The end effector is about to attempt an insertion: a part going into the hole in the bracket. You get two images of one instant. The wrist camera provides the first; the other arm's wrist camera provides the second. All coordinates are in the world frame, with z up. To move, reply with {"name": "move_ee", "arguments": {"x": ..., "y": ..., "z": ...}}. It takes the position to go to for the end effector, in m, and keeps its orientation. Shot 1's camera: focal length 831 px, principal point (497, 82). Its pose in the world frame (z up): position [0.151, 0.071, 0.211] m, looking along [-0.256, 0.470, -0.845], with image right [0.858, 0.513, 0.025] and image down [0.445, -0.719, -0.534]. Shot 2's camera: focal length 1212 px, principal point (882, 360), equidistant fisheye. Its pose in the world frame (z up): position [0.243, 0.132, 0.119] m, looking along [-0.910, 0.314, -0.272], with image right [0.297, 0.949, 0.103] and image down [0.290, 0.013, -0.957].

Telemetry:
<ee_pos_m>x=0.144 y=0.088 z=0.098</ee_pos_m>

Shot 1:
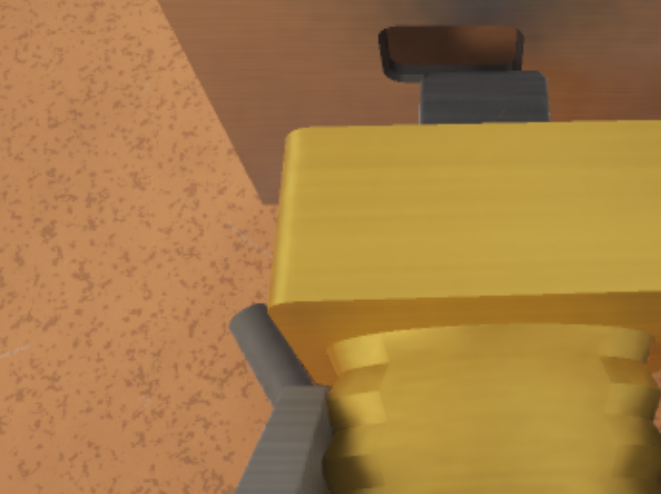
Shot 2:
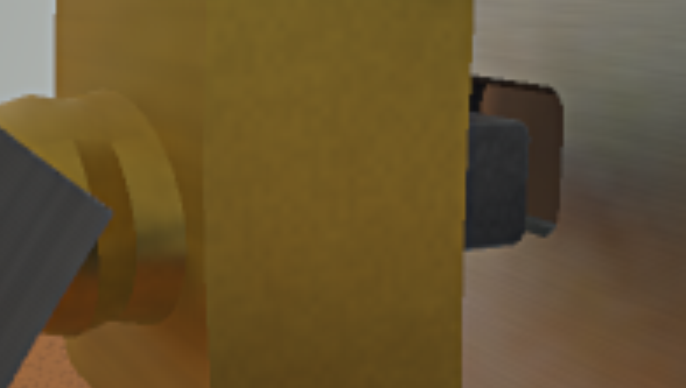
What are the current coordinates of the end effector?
x=0.144 y=0.088 z=0.098
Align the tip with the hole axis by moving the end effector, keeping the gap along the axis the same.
{"name": "move_ee", "arguments": {"x": 0.140, "y": 0.085, "z": 0.099}}
